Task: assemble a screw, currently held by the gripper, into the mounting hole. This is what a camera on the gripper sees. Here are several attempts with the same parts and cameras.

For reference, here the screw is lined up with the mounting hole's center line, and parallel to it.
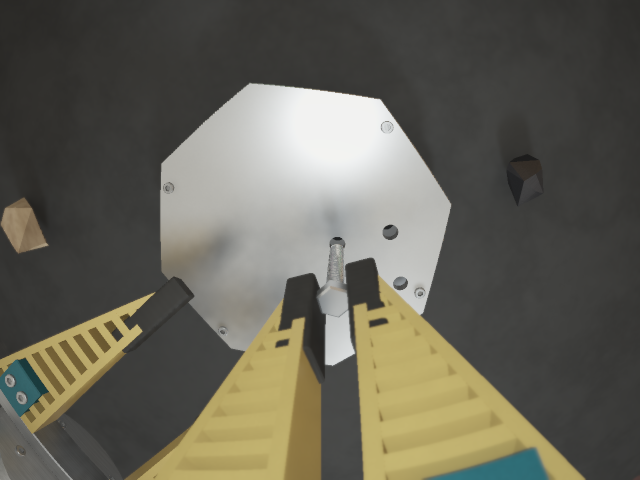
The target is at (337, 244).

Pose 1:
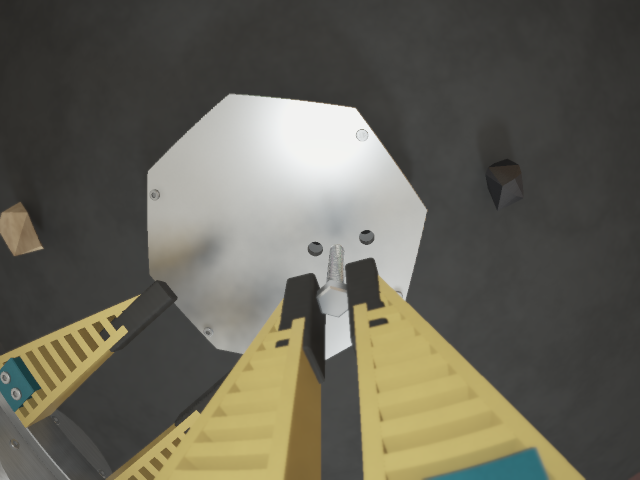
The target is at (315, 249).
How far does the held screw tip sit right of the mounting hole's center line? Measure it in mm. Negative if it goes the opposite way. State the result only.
9
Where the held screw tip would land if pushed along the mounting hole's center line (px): (337, 241)

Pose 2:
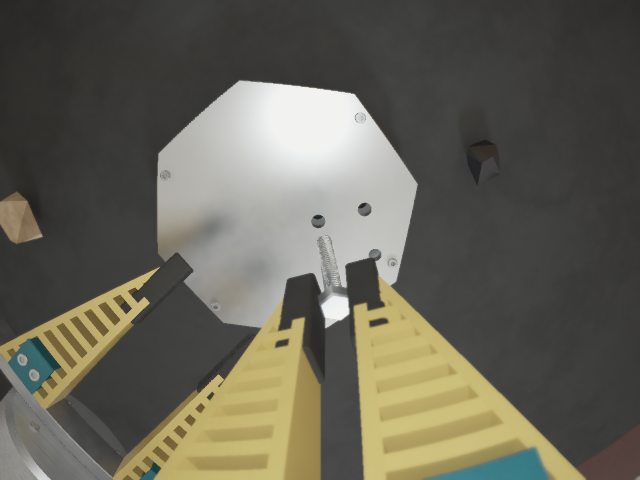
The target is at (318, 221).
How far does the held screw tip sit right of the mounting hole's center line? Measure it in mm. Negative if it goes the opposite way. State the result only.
2
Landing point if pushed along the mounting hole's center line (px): (321, 218)
